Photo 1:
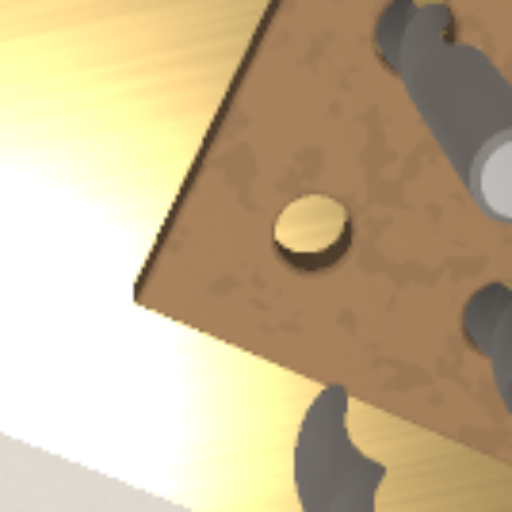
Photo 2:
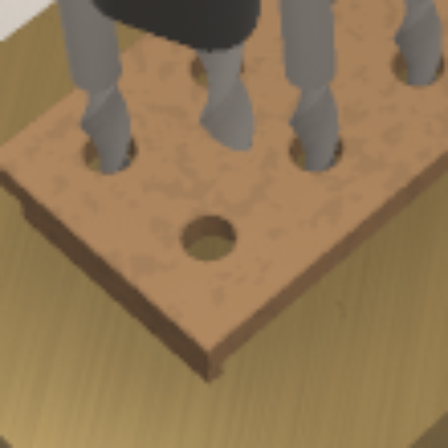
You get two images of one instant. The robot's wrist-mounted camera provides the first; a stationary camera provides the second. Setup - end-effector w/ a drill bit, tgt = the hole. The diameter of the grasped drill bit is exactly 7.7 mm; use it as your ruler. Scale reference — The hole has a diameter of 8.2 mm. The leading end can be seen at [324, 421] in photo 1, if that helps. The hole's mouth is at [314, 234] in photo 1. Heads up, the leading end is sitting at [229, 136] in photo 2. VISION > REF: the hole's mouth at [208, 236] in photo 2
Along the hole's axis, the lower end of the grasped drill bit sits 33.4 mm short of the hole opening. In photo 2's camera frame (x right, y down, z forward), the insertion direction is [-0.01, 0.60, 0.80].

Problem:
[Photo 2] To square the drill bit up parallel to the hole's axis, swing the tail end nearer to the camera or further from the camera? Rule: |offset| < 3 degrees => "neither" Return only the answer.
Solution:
neither
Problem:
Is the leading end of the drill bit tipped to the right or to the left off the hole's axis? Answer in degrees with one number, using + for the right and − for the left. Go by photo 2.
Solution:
+1
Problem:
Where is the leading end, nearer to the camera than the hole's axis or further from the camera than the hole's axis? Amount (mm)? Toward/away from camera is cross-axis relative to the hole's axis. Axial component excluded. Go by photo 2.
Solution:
5.3 mm nearer
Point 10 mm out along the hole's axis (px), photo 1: [325, 266]
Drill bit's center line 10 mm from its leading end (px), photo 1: [337, 465]
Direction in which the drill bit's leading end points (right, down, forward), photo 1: [-0.05, -0.43, 0.90]
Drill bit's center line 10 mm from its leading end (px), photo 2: [223, 96]
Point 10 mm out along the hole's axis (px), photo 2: [204, 200]
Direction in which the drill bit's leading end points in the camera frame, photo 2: [0.01, 0.60, 0.80]
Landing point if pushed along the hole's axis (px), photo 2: [242, 261]
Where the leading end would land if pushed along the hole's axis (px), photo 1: [288, 295]
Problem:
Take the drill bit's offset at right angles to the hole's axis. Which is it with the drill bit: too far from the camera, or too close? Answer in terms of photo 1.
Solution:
Too far from the camera, 5.4 mm.
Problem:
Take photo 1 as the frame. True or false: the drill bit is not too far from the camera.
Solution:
False
